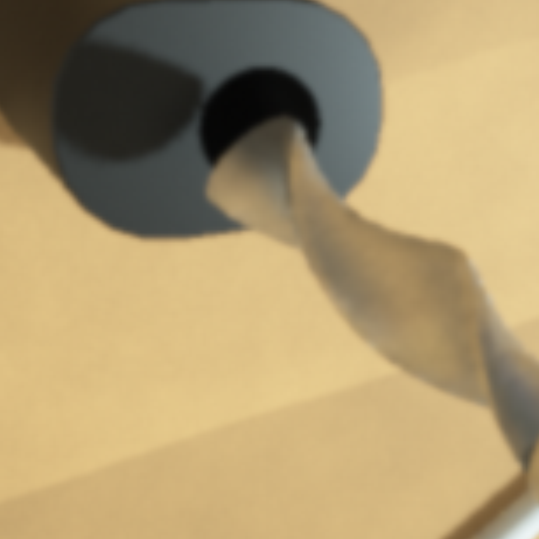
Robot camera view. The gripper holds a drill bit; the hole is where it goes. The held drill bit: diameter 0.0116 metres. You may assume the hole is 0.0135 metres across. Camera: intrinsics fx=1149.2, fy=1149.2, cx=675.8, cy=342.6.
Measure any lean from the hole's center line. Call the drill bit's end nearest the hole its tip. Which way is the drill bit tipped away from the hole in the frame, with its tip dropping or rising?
rising
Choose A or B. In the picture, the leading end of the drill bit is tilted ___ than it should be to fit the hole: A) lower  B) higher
B
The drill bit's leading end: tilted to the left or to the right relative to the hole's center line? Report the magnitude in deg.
3° left
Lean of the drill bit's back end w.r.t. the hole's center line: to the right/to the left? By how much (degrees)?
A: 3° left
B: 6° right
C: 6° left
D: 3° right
D
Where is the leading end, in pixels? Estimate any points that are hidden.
[252, 159]
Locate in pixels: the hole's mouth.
[261, 128]
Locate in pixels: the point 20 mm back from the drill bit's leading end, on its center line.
[356, 247]
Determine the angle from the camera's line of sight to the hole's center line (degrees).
29
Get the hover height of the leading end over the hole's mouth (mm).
7.0
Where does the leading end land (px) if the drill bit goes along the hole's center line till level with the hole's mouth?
[225, 137]
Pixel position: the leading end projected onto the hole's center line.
[289, 149]
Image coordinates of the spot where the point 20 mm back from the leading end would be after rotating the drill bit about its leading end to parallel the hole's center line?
[342, 232]
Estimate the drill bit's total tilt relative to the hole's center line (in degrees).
7
